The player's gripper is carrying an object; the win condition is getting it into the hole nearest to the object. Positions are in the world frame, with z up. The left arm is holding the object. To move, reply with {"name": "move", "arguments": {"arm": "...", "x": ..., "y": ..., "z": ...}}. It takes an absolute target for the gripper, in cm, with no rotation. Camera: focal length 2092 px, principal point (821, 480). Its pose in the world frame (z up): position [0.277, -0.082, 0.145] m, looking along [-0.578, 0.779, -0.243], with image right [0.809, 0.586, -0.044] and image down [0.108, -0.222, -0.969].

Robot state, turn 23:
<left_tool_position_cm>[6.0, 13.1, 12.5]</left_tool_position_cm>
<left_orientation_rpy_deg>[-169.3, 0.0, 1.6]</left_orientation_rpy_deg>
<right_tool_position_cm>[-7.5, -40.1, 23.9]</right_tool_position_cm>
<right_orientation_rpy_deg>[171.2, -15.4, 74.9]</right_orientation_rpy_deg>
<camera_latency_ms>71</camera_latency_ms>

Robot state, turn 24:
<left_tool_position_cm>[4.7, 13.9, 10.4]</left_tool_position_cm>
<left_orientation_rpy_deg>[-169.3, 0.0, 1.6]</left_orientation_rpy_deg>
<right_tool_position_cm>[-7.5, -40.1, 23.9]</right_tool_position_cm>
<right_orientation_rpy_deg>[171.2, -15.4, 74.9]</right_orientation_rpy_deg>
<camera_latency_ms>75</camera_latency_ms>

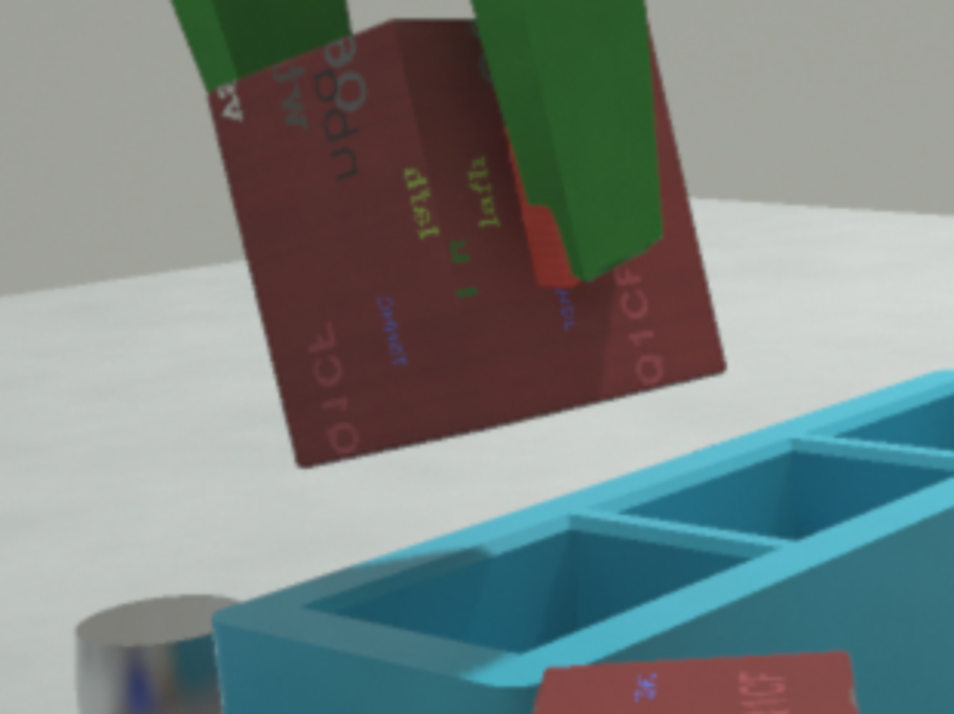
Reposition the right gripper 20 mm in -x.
{"name": "move", "arguments": {"arm": "right", "x": -9.5, "y": -40.1, "z": 23.9}}
